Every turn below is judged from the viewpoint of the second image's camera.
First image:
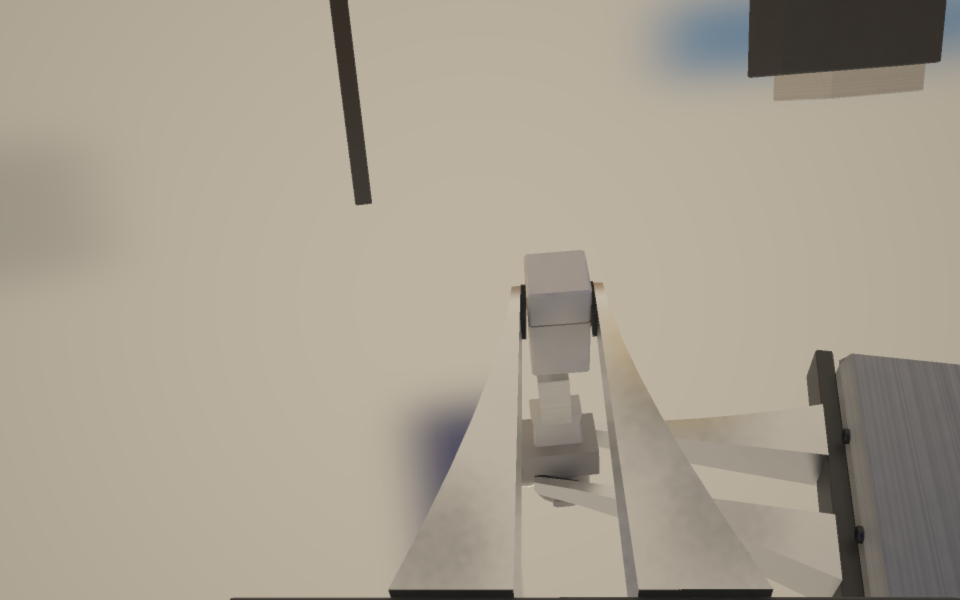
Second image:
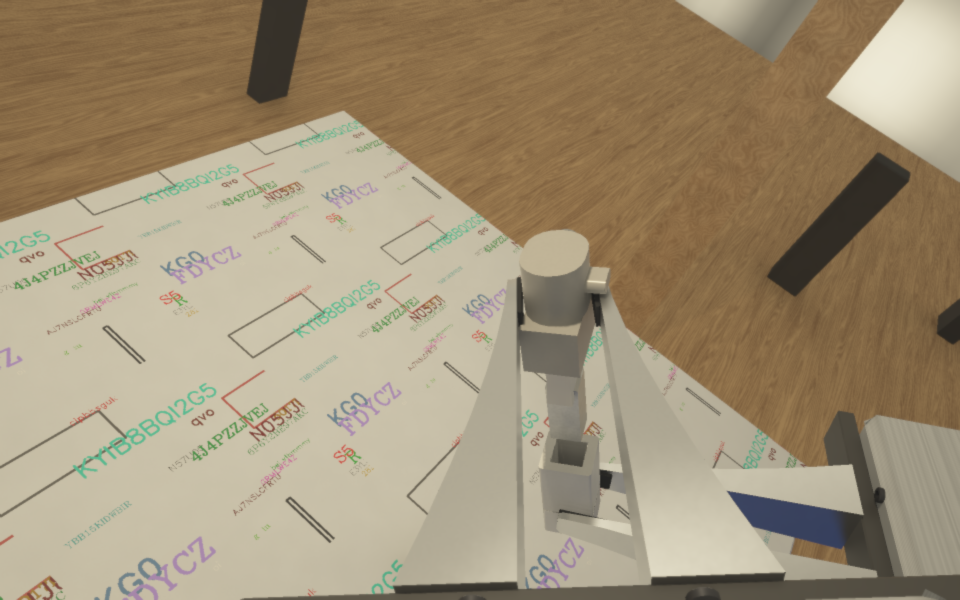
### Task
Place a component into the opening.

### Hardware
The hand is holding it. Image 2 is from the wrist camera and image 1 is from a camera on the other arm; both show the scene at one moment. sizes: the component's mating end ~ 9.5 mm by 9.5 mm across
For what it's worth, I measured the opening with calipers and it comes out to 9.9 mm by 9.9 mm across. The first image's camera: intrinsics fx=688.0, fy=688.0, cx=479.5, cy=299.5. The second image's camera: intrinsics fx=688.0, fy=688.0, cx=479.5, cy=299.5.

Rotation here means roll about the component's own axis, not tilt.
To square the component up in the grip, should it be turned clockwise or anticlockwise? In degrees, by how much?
Anticlockwise, 16°

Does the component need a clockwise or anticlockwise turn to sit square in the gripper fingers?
Anticlockwise
